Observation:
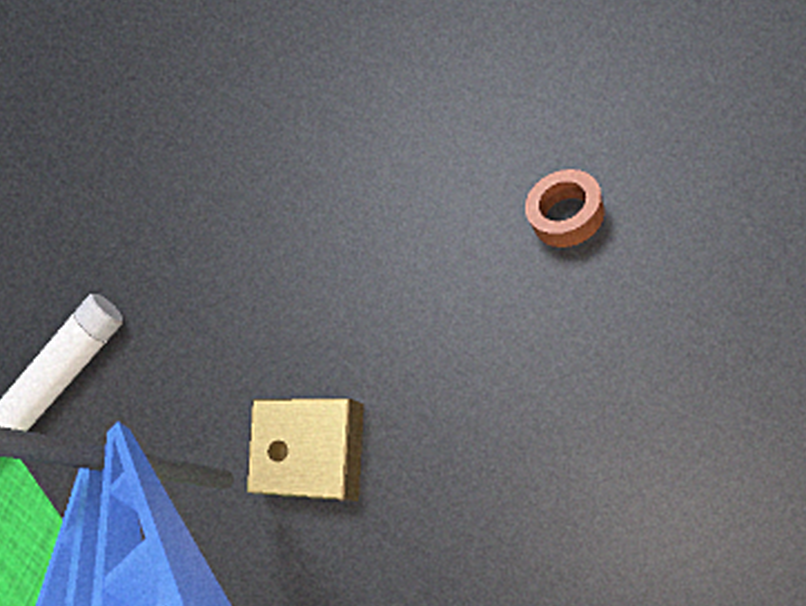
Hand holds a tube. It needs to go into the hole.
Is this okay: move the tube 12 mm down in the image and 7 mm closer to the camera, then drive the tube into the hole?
Not yet. That move goes the wrong way. Shift the tube 12 mm up in the image and 7 mm closer to the camera. Then push it straight in.
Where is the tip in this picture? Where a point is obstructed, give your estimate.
(224, 479)
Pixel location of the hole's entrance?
(277, 451)
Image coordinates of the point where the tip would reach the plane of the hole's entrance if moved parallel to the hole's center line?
(254, 482)
